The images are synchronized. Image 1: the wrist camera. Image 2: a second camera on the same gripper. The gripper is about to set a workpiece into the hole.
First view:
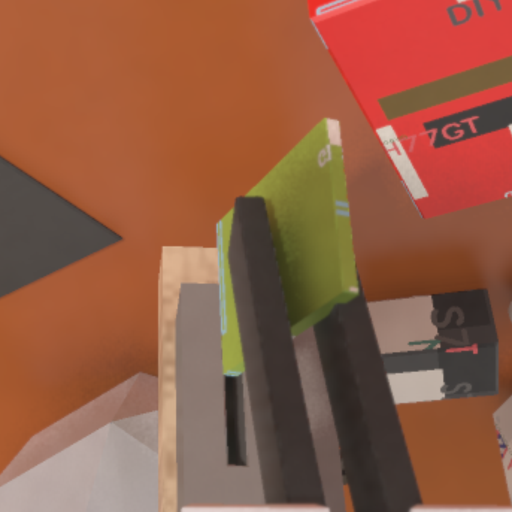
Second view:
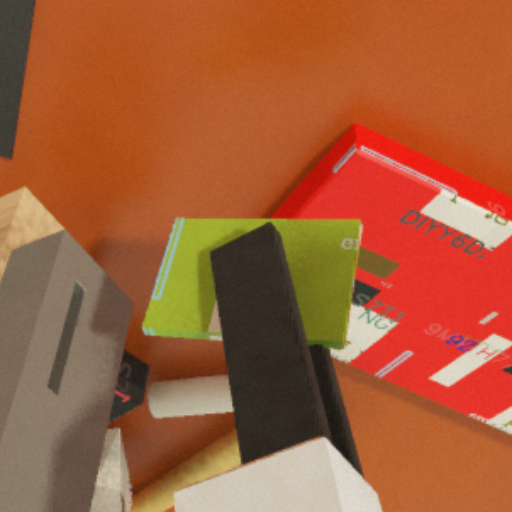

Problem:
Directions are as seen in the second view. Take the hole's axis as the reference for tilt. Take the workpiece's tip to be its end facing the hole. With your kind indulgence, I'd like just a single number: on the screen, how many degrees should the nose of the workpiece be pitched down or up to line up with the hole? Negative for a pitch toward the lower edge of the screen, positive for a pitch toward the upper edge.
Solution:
-19.2°

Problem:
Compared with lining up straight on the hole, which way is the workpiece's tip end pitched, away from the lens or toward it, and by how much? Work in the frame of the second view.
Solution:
Toward the lens, 7.7°

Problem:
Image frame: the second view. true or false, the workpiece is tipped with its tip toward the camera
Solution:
true

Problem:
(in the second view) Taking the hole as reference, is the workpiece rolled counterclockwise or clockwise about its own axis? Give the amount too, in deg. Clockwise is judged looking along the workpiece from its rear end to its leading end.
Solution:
Counterclockwise, 2.7°

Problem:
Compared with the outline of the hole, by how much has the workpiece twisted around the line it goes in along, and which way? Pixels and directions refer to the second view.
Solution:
Anticlockwise, 2.7°.
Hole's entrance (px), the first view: [234, 392]
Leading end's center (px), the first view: [225, 298]
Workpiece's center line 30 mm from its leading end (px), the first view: [332, 208]
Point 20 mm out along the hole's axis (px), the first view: [250, 331]
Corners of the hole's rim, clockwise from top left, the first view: [222, 325], [240, 325], [247, 465], [228, 464]
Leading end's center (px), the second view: [160, 274]
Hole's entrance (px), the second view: [68, 335]
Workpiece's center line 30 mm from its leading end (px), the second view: [340, 281]
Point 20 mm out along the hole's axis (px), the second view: [157, 308]
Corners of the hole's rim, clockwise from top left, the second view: [77, 281], [86, 290], [58, 395], [48, 386]
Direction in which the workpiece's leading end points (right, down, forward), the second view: [-0.90, -0.03, 0.44]
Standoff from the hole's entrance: 22.3 mm
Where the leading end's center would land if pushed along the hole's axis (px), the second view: [60, 306]
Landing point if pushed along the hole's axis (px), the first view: [210, 368]
